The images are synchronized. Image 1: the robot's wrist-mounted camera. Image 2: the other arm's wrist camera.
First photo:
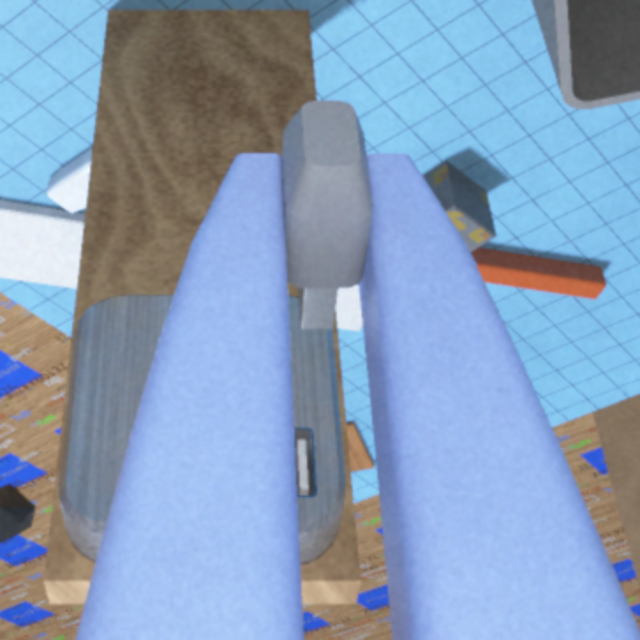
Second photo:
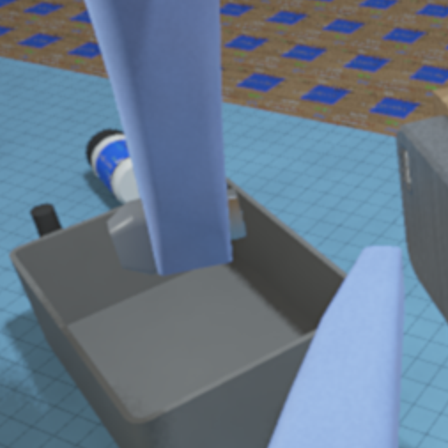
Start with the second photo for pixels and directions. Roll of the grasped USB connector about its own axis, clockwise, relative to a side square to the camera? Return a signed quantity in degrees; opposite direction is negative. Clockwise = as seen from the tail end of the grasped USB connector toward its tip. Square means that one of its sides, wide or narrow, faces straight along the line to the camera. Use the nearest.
31
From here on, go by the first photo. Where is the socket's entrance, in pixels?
(297, 461)
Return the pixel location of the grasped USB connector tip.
(314, 295)
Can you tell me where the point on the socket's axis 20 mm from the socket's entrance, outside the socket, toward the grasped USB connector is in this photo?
(304, 395)
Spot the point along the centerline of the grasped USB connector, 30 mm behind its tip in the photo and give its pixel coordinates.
(329, 138)
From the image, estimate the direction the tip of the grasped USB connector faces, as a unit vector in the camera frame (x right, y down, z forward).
[0.00, 0.68, 0.73]
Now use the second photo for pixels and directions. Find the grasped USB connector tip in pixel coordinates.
(240, 212)
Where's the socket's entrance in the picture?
(406, 169)
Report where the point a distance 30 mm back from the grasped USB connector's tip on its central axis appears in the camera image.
(119, 243)
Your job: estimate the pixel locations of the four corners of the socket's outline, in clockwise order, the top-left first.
(400, 144), (407, 152), (411, 194), (404, 185)
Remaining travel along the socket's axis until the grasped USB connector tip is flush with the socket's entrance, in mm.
44.7 mm
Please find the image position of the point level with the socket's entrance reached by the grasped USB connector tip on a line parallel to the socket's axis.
(406, 169)
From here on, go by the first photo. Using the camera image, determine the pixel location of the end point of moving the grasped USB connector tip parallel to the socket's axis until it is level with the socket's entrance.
(297, 461)
